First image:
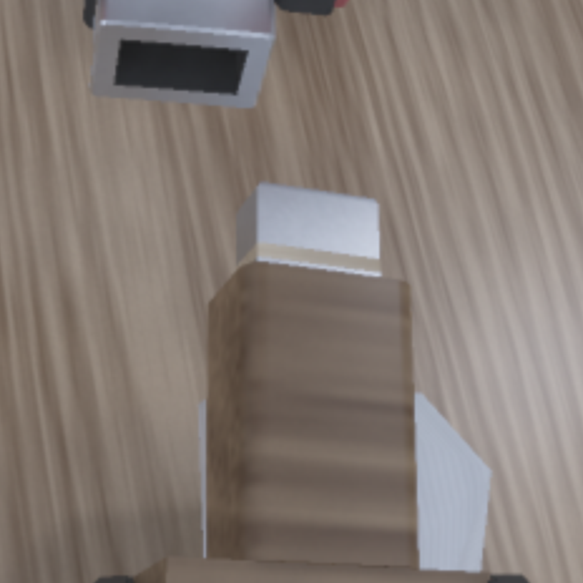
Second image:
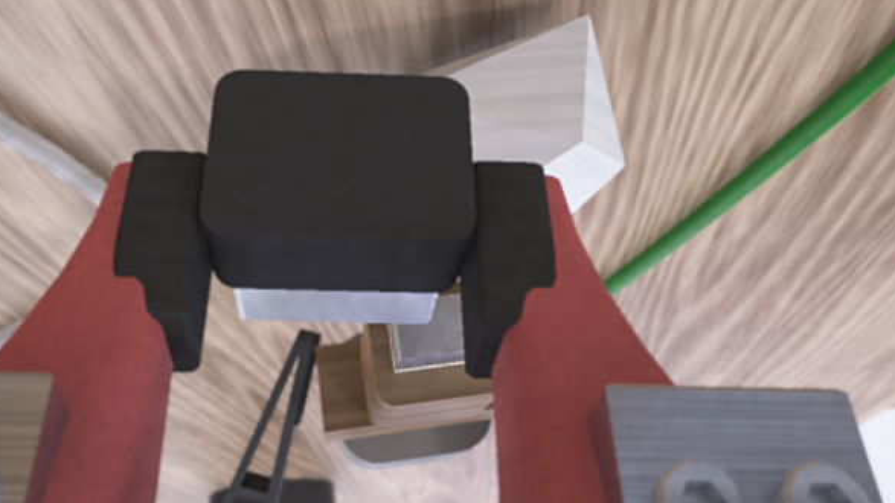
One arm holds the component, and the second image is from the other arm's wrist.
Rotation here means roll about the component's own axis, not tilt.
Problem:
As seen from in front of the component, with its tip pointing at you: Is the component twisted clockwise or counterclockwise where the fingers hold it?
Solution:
Counterclockwise

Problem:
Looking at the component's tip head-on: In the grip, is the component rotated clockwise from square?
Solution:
No

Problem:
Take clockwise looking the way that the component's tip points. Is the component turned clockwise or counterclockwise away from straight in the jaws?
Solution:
Clockwise
